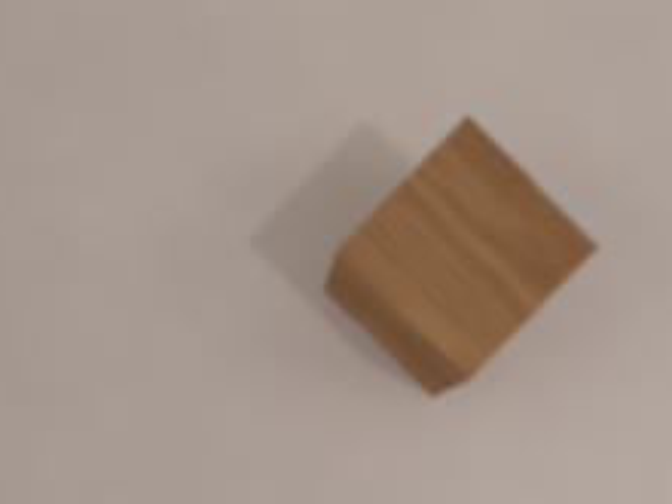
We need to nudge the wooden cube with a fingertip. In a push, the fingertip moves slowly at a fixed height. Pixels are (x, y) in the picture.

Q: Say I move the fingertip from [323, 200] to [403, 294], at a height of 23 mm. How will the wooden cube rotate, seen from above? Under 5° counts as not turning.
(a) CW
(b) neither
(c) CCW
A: c
